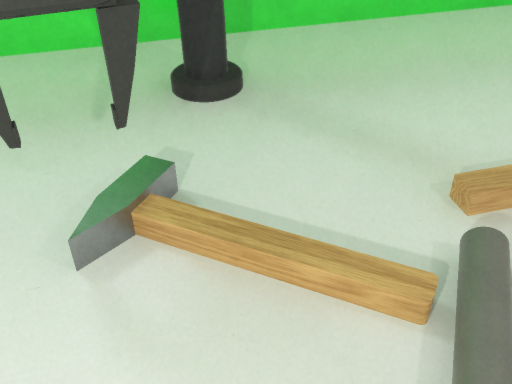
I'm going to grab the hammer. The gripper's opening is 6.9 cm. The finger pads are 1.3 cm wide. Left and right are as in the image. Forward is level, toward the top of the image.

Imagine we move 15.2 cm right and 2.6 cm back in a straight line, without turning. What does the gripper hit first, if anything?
Nothing
